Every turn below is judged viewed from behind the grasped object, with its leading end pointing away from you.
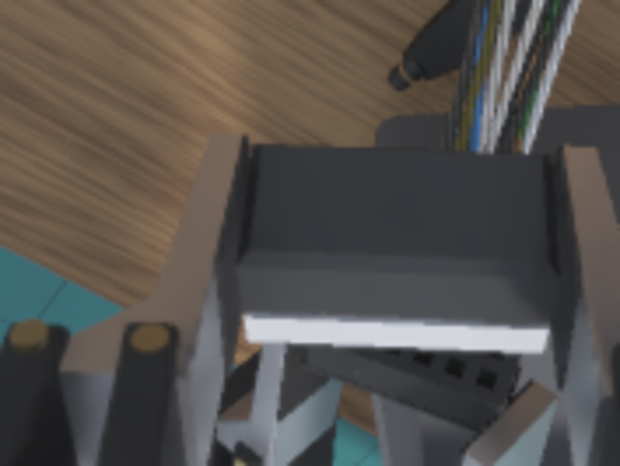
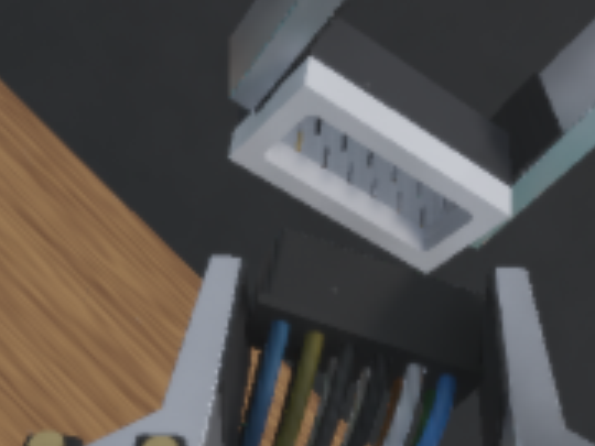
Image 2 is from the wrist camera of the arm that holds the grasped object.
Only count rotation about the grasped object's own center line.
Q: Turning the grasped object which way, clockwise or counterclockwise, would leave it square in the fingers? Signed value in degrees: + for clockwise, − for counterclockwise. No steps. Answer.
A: -19

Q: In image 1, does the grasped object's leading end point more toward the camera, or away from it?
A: Toward
